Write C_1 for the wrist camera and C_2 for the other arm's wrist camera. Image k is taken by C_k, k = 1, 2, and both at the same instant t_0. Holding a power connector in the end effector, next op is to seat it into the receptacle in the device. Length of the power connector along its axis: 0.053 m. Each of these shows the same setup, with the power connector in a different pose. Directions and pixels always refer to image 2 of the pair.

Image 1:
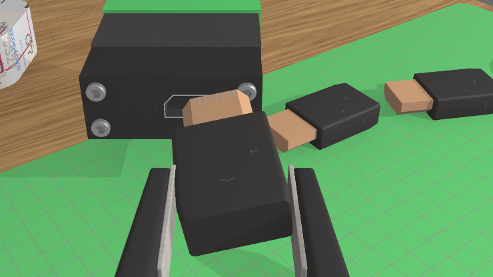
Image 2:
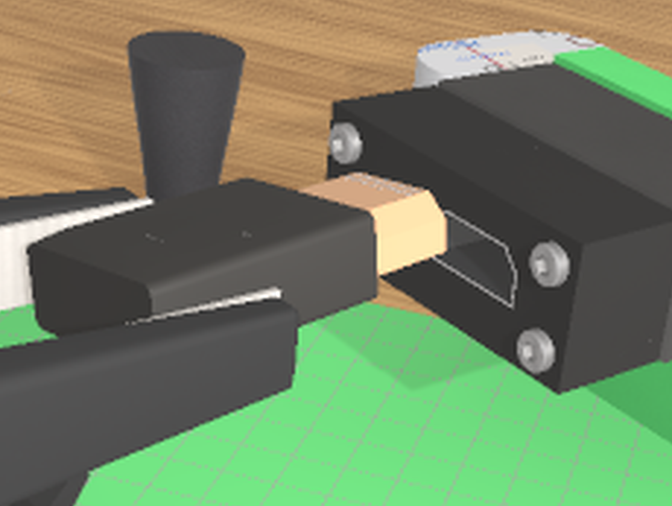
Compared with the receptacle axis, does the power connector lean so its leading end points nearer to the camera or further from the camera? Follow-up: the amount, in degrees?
Further, 6°
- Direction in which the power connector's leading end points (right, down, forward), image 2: [0.65, -0.32, 0.69]

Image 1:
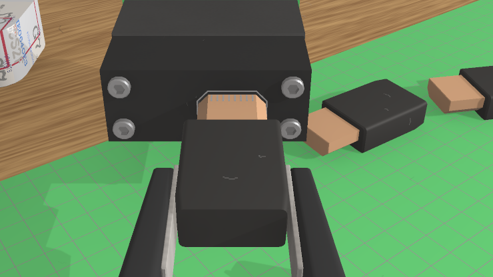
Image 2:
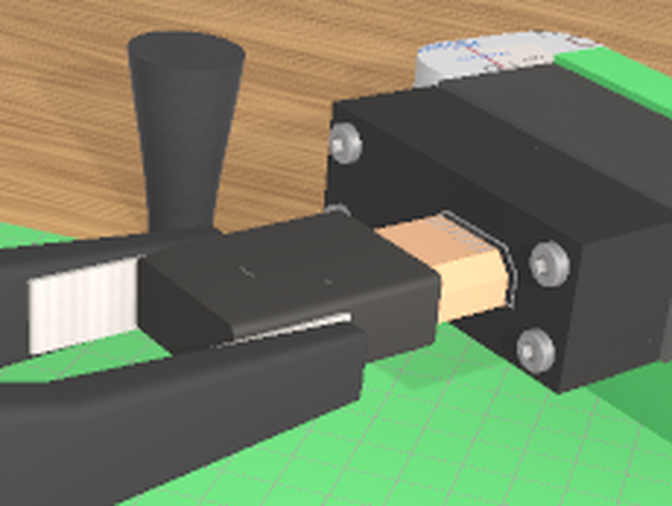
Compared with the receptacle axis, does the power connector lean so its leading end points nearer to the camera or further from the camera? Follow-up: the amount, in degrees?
0°
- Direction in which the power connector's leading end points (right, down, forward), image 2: [0.74, -0.26, 0.63]
